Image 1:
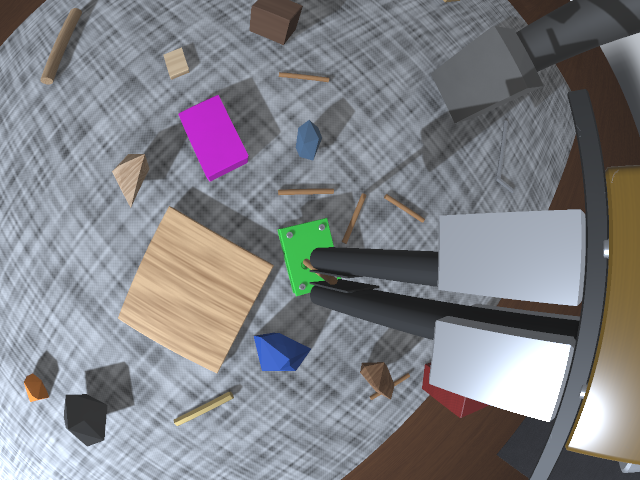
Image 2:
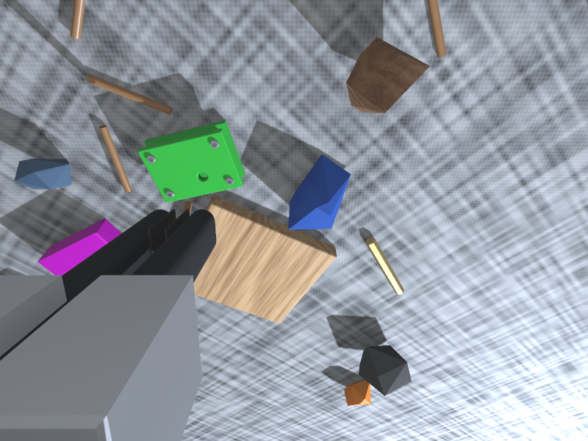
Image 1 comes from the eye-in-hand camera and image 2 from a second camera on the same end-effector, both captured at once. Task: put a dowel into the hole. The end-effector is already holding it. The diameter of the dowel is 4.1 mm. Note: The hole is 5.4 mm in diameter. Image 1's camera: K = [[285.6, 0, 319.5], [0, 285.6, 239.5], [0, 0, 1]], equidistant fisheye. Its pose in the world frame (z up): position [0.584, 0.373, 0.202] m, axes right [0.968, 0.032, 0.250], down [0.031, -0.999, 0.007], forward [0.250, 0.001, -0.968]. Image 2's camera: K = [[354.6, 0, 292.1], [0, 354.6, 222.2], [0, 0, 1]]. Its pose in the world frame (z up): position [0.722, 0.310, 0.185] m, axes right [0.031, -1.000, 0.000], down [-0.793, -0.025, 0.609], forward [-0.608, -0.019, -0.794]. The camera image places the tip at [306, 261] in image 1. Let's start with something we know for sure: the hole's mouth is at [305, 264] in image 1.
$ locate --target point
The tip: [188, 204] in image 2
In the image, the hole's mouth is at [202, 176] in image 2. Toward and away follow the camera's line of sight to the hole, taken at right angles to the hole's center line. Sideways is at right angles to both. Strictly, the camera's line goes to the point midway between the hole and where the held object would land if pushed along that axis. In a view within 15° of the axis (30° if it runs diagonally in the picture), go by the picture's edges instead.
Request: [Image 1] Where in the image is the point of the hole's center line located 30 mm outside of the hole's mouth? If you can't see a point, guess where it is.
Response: [316, 269]

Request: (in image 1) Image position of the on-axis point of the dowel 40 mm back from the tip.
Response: [333, 281]

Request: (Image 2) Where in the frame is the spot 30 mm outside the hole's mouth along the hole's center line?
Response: [189, 208]

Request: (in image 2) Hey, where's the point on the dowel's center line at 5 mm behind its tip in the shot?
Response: [187, 208]

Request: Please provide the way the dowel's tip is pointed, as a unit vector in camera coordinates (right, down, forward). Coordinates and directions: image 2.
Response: [-0.15, -0.51, 0.85]

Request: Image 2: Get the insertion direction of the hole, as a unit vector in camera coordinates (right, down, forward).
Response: [0.00, -0.61, 0.79]

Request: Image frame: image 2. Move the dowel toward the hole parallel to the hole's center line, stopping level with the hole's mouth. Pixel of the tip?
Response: [196, 182]

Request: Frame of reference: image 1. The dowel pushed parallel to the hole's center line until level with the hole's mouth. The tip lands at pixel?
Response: [299, 259]

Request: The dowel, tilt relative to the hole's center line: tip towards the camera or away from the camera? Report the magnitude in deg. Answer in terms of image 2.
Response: Can't tell exactly from this view: somewhere between 10.0 degrees towards and 21.0 degrees away. A closer look or another angle would help.

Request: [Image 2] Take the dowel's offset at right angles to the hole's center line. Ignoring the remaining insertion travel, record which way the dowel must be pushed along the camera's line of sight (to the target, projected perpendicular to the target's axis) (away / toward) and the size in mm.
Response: Toward, 5 mm

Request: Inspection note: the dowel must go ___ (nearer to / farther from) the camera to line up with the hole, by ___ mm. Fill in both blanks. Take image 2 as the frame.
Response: Nearer to, 5 mm

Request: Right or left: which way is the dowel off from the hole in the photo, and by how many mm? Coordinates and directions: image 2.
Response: Left, 2 mm

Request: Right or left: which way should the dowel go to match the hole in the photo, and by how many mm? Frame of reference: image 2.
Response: Right, 2 mm

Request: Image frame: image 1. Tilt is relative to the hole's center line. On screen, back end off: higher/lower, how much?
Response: Lower, 8.5°
